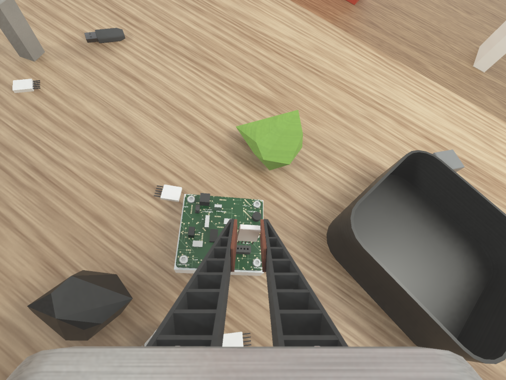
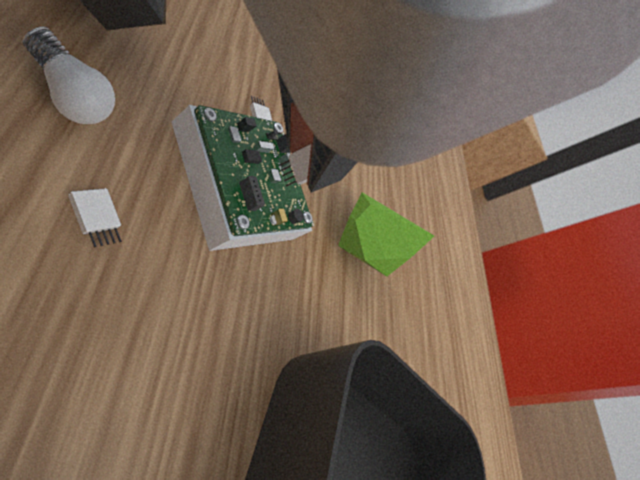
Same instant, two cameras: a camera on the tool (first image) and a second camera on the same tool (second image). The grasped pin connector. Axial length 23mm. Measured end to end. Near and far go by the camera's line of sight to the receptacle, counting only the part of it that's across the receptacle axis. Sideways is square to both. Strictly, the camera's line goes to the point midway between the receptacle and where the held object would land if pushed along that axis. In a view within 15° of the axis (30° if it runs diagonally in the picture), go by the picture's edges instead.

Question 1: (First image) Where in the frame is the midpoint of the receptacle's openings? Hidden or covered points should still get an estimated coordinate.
[241, 248]

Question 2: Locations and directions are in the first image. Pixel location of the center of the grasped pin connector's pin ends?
[245, 243]

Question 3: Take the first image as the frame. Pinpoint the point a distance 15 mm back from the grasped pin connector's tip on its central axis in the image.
[248, 233]

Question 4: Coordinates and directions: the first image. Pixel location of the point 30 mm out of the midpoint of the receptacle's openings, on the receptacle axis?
[247, 238]

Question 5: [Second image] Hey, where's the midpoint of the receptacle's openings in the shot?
[256, 190]

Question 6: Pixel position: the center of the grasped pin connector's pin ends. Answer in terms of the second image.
[282, 175]

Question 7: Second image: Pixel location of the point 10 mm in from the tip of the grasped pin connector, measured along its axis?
[300, 167]

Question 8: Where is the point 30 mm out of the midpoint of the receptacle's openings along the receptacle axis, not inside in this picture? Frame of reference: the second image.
[301, 164]

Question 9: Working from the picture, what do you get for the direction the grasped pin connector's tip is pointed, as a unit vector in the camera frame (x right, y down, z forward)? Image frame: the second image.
[-0.86, 0.33, 0.39]

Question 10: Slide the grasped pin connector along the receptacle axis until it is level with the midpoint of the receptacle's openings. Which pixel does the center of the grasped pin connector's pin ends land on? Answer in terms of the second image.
[256, 191]

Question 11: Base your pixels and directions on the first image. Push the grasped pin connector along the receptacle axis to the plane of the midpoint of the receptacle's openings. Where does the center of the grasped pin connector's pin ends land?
[241, 249]

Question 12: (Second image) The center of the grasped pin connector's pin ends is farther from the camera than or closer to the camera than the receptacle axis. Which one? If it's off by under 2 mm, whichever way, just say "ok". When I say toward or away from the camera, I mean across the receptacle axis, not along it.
ok

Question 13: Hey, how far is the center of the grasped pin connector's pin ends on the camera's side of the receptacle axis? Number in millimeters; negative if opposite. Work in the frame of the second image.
0.9

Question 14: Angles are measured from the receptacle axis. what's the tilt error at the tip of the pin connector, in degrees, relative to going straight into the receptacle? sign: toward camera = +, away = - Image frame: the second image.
+12°

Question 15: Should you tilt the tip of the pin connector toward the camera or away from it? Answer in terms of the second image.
away

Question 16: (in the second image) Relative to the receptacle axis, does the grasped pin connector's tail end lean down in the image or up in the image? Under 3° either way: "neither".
Down
